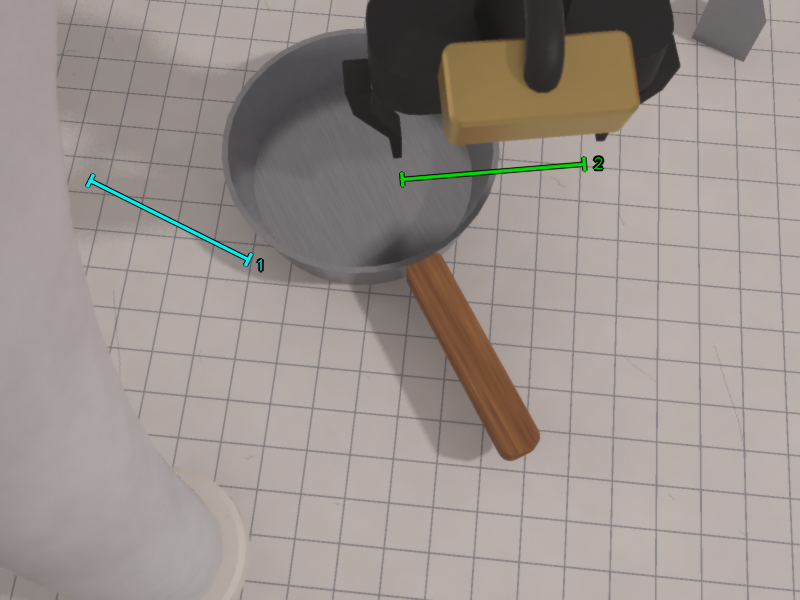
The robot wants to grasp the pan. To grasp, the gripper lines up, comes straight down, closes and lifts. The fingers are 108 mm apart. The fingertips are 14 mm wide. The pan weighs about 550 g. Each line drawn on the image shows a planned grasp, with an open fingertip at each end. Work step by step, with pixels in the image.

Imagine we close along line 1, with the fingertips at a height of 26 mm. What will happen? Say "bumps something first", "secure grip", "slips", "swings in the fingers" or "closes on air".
Open fingertips: (90, 180) and (248, 259)
Way in: clear.
Between the pads: nothing. They close 6 mm to the side of it.
Answer: closes on air
